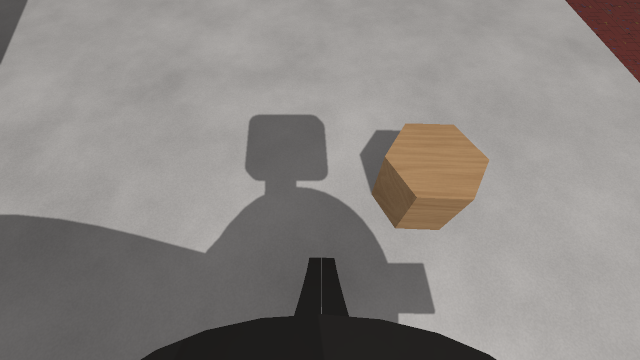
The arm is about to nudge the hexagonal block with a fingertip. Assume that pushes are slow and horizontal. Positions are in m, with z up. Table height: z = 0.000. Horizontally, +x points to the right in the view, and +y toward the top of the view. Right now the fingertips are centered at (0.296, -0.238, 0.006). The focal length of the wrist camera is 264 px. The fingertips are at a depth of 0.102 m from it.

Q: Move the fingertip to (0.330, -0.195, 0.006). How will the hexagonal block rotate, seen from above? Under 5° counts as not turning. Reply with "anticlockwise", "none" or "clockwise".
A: clockwise
